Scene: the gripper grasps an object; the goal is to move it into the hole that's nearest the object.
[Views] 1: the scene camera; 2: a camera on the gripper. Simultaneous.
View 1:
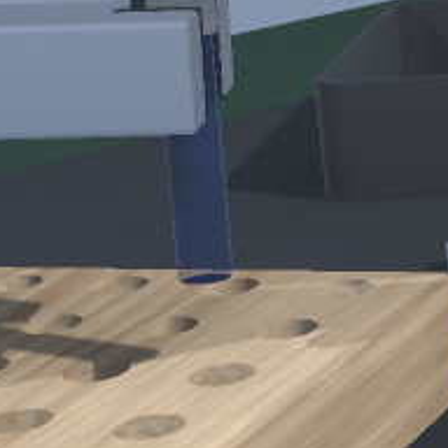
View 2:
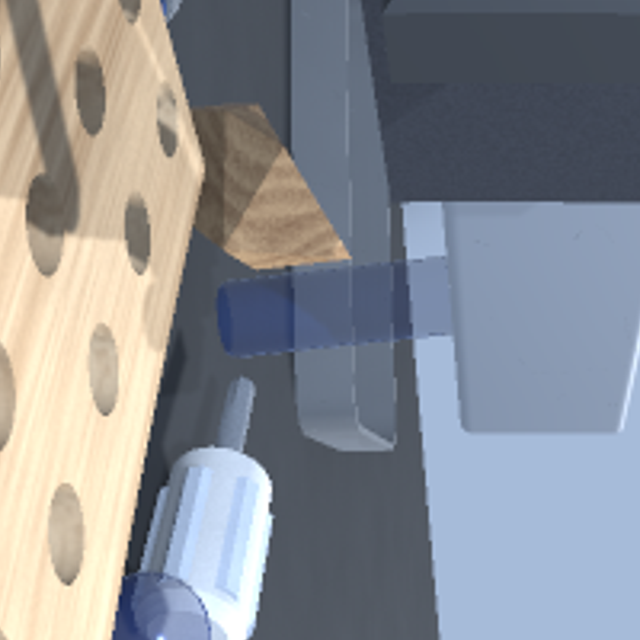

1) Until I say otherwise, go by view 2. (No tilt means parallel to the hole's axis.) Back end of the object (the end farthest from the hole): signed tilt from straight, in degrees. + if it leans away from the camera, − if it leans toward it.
2°
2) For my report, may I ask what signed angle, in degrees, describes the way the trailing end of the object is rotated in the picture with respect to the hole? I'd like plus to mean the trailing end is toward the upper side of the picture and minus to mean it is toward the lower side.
+3°
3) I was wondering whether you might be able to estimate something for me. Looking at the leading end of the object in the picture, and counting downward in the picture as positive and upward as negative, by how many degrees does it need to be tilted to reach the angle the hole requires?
-3°
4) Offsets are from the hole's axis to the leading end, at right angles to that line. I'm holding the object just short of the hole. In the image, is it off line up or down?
up
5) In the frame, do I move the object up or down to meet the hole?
down
